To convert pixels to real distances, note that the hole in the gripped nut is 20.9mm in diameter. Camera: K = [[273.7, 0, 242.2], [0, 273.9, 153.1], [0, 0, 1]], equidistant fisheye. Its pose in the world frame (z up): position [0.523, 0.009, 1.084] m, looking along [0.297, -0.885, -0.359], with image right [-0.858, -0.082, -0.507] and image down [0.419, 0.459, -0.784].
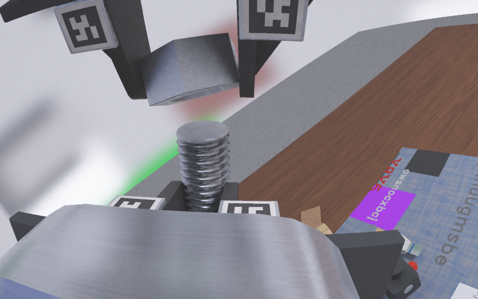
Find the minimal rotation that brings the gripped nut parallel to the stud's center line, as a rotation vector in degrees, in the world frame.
[-14, -15, -8]

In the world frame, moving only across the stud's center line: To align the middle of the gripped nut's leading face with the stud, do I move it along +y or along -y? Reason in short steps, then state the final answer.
Move right ≈ 0.4 mm, along [-0.84, -0.24, -0.49]
Move to the far side ≈ -5.2 mm, along [0.21, -0.97, 0.12]
y: 0.4 × -0.24 + -5.2 × -0.97 = 4.9 mm
Answer: +y

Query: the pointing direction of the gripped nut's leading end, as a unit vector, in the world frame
[0.26, 0.27, -0.93]

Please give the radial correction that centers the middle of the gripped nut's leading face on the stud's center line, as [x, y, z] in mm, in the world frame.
[-1.4, 4.9, -0.8]

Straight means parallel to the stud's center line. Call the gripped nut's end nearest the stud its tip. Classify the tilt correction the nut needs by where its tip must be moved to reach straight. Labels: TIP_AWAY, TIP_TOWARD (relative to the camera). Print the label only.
TIP_AWAY

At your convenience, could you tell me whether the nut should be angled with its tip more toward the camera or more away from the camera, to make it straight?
Away

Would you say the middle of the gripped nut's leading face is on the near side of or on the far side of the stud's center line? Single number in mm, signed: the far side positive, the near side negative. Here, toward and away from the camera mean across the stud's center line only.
+5.2

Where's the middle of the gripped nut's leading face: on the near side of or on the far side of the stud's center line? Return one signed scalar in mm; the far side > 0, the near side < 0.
+5.2

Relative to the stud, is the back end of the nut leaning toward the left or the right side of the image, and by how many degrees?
Toward the left side, 10 degrees

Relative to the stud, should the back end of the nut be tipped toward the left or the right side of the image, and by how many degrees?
Toward the right side, 10 degrees
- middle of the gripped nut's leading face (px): (198, 94)
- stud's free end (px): (202, 129)
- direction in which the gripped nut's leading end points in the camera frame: [0.23, 0.96, 0.17]
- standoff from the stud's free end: 11.4 mm
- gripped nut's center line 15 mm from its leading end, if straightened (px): (197, 53)
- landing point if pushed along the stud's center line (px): (200, 124)
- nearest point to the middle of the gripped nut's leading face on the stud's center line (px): (200, 98)
